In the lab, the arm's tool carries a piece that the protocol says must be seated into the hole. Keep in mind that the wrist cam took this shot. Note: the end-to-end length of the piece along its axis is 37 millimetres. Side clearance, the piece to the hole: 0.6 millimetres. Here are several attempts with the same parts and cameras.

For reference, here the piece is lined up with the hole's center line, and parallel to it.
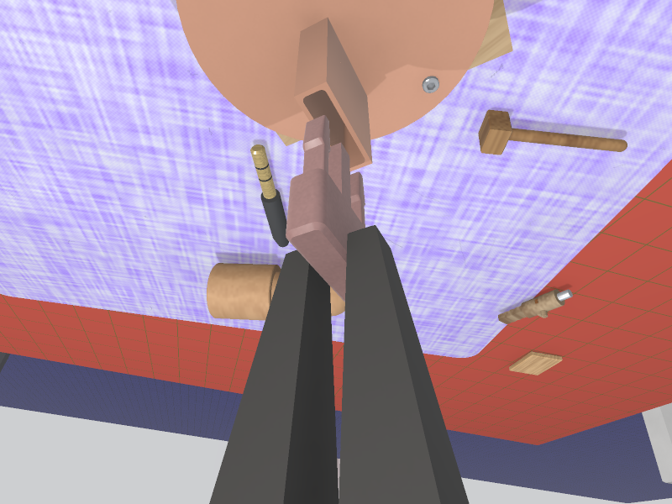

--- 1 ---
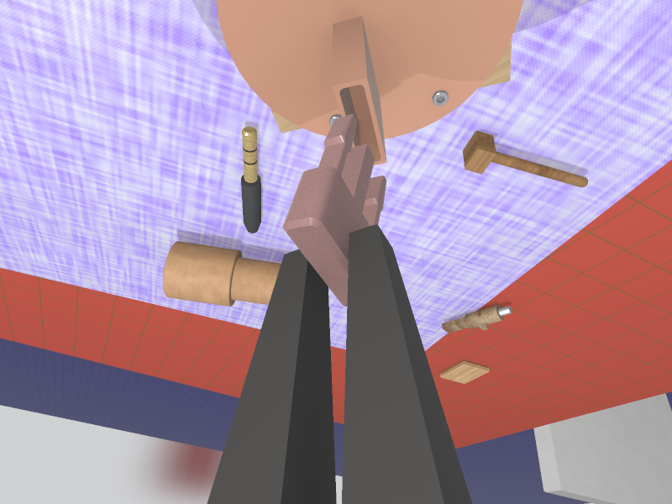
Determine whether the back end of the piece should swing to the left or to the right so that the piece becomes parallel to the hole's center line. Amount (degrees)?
12° right
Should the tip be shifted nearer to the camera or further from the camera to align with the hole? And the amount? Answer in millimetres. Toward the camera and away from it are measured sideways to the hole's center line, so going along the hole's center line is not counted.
2 mm further
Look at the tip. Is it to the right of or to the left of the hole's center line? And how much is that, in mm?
0 mm
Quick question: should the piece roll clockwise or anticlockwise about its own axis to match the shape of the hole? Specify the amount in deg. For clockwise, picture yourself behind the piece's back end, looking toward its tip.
11° clockwise
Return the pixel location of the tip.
(361, 152)
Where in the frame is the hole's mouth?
(361, 127)
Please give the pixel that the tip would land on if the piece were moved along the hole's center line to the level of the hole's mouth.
(360, 120)

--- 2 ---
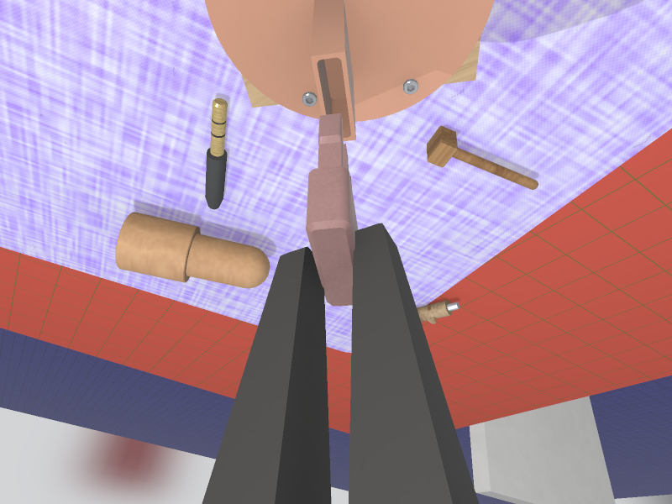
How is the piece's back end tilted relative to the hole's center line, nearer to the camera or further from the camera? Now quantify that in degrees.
0°
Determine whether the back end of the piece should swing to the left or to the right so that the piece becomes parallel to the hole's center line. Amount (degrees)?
0°
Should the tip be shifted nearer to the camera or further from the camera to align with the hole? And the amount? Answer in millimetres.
0 mm
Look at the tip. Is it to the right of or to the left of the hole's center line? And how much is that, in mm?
0 mm
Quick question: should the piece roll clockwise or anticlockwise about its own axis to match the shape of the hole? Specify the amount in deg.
0°
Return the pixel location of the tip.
(336, 151)
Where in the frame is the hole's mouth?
(335, 101)
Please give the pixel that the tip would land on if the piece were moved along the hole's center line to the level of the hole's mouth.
(336, 101)

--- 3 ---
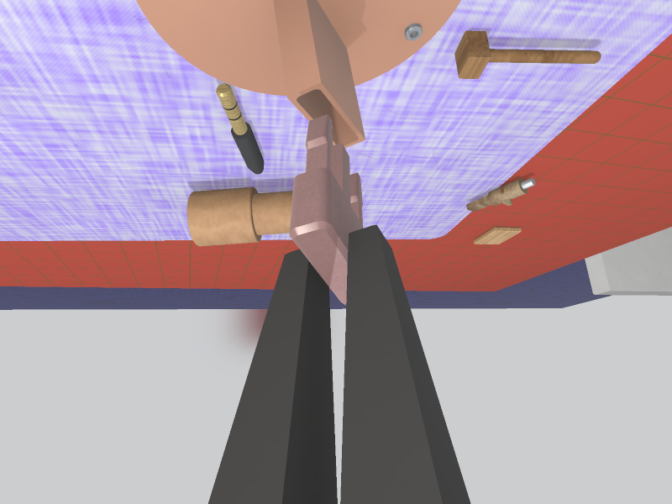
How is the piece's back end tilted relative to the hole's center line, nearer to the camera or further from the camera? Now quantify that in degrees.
19° nearer
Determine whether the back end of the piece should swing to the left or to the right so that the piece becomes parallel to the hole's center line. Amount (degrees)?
6° right
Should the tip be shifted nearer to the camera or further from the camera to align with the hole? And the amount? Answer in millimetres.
1 mm nearer
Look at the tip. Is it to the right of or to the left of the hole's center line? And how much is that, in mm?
0 mm
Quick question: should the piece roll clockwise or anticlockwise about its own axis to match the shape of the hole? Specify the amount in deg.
4° anticlockwise
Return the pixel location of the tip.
(336, 151)
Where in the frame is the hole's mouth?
(330, 120)
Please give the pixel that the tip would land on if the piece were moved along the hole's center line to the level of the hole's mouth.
(330, 122)
